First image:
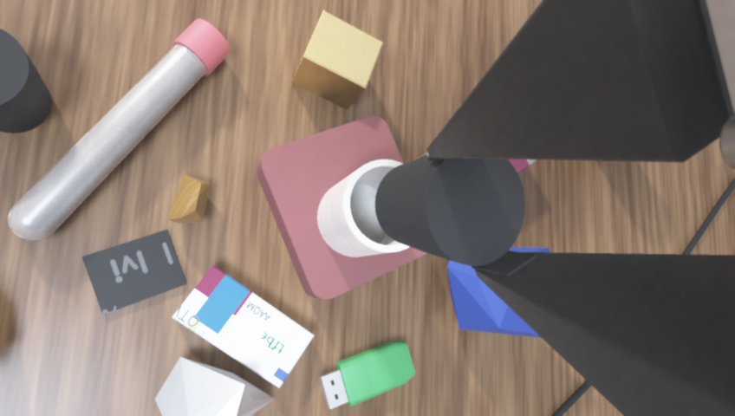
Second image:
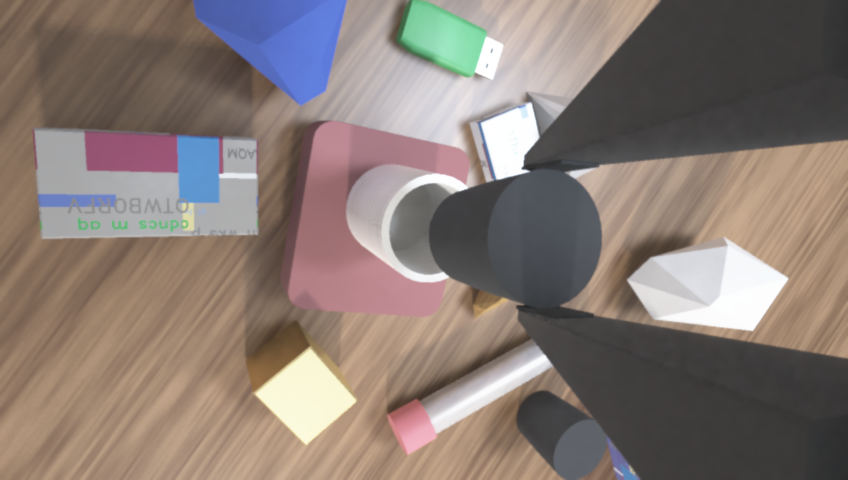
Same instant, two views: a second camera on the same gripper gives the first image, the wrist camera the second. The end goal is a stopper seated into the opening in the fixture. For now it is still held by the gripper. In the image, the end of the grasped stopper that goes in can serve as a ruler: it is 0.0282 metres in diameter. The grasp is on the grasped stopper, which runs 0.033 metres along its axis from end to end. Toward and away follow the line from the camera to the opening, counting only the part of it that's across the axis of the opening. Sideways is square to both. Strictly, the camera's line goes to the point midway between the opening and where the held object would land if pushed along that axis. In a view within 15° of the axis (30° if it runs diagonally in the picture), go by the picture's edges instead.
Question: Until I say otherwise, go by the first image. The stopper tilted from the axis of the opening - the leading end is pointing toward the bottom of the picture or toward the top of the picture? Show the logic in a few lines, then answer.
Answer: Leading end at [411, 204]
30 mm back along its center line: [470, 205]
If it were straight, that would be at [461, 186]
The difference has a component of 21.3 px toward the bottom of the picture
At about 3.95 px/mm, that's 21.3 / 3.95 = 5.4 mm
Its rear end leans asin(5.4 / 30) = 10° that way, so its leading end points toward the top of the picture
Final answer: Up
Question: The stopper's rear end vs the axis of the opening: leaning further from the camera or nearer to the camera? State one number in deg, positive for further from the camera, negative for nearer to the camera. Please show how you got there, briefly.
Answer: Leading end at [411, 204]
30 mm back along its center line: [470, 205]
If it were straight, that would be at [461, 186]
The difference has a component of 2.3 px further from the camera
At about 3.39 px/mm, that's 2.3 / 3.39 = 0.7 mm
Its rear end leans asin(0.7 / 30) = 1° that way, so its leading end points nearer to the camera
Final answer: 1
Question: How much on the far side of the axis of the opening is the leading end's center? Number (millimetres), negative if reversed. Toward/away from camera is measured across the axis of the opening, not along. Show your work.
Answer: The first image: leading end at [411, 204], opening at [388, 205]
The second image: leading end at [471, 236], opening at [433, 229]
Let g be the gap along the axis, d the offset away from the first image's camera, and s the offset downward in the first image
s ≈ 2.4 mm
In the first image it looks 7.0 mm out along the axis: 0.4 g + 0.92 d - 0.02 s = 7.0
In the second image it looks 10.2 mm out along the axis: 0.45 g - 0.87 d - 0.2 s = 10.2
Solving: g = 20.9 mm, d = -1.4 mm
Final answer: -1.4
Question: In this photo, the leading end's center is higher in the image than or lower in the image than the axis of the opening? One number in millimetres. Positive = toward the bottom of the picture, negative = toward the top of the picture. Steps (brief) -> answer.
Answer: Leading end at [411, 204], opening at [388, 205]
Gap along the axis ≈ 20.9 mm
Pushed straight in, it lands at [387, 212]
Its miss has a component of 6.6 px toward the bottom of the picture
Scale that way ≈ 2.81 px/mm
Offset = 6.6 / 2.81 = 2.3 mm
Final answer: 2.3
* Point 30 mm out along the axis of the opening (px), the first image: [426, 190]
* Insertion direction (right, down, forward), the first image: [-0.33, 0.14, 0.93]
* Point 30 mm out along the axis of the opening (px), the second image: [481, 251]
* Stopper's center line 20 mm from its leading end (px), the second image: [513, 237]
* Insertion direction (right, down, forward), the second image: [-0.39, -0.20, 0.90]
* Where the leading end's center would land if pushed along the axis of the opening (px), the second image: [439, 222]
